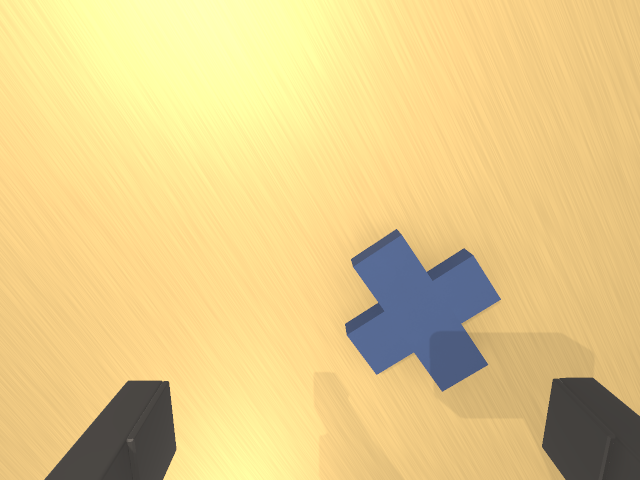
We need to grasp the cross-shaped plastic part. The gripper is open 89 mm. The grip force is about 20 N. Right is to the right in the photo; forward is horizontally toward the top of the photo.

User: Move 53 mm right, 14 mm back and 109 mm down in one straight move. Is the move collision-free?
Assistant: Yes

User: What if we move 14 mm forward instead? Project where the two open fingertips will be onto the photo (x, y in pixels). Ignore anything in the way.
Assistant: [167, 364] and [554, 361]

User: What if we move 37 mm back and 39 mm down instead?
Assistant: [221, 429] and [470, 427]
